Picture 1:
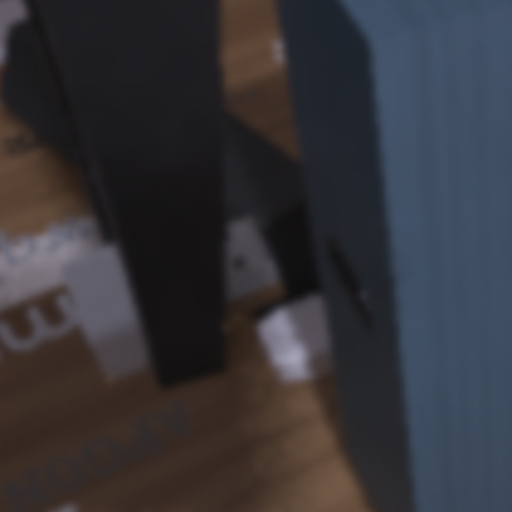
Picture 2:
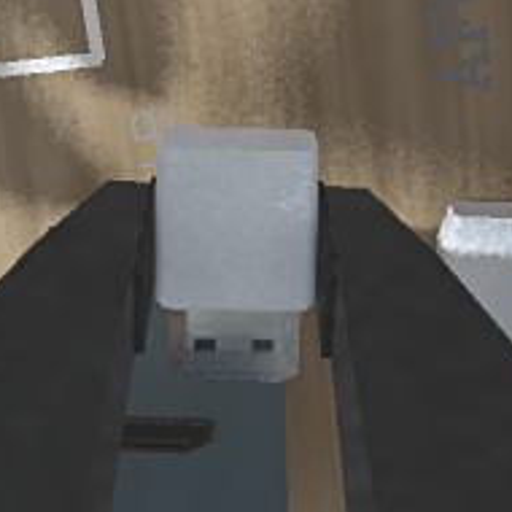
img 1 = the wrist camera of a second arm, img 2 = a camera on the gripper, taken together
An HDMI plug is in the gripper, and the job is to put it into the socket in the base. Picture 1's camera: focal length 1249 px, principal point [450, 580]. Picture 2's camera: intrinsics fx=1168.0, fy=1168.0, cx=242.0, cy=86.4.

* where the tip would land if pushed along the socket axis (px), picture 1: [322, 233]
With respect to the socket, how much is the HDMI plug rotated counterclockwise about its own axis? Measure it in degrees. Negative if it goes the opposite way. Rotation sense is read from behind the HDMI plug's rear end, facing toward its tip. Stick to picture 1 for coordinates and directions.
1
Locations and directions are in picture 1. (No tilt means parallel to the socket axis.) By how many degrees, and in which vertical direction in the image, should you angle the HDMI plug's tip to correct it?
4° down
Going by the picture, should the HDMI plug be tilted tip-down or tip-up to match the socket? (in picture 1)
tip-down
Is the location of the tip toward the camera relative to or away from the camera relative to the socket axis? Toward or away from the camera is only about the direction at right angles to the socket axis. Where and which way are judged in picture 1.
away
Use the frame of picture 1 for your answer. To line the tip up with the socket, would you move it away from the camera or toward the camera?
toward
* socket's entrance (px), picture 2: [139, 433]
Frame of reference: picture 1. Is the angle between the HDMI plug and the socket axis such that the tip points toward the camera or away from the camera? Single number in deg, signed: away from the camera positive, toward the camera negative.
-3
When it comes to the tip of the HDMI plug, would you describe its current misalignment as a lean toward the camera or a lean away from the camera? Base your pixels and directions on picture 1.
Toward
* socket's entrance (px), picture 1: [348, 279]
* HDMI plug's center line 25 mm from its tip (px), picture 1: [92, 320]
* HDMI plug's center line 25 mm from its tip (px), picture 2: [237, 149]
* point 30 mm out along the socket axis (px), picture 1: [129, 350]
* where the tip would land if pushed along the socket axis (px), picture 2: [231, 437]
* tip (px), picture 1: [266, 250]
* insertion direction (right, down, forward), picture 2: [-0.03, 0.95, 0.30]
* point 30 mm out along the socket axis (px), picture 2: [139, 181]
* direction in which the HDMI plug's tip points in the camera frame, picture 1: [0.91, -0.40, 0.12]
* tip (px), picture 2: [233, 372]
